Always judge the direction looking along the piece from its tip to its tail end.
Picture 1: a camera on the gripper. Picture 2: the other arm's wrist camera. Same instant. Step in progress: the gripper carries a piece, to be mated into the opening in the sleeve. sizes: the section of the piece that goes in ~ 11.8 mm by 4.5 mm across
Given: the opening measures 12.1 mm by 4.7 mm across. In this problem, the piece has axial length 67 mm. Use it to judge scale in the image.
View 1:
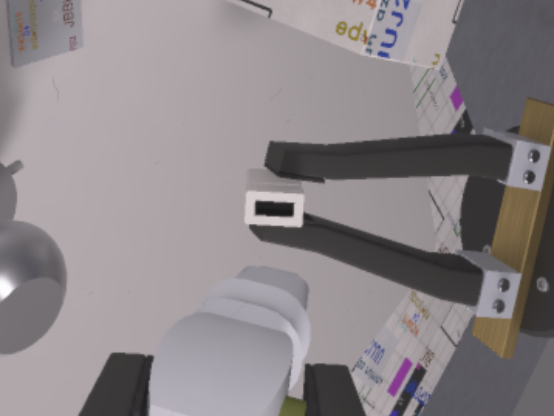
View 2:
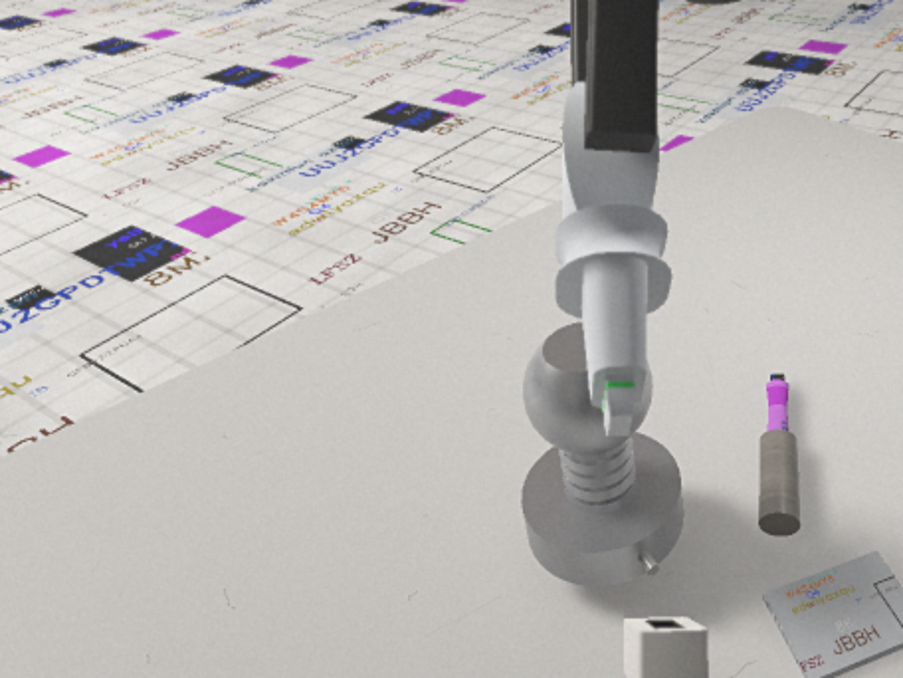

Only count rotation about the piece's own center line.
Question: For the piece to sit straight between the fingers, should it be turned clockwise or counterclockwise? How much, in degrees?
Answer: 3° clockwise
